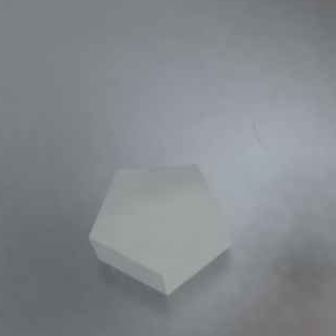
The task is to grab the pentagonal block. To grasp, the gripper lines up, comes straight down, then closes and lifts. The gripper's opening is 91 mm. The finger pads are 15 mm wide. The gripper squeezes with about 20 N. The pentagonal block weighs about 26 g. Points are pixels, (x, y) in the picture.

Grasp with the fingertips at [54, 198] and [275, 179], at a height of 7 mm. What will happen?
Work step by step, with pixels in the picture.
Way in: clear.
The fingers overlap it by 9 mm from their tips.
Width at the pads: 39 mm
Once gripped, the pads press on it about 20° from head-on.
Weight: about 26 g
Center of mass: [161, 223], 18 mm horizontally from the middle of where it's gripped
The pads can hold that.
Answer: It's held firmly, and lifts cleanly.
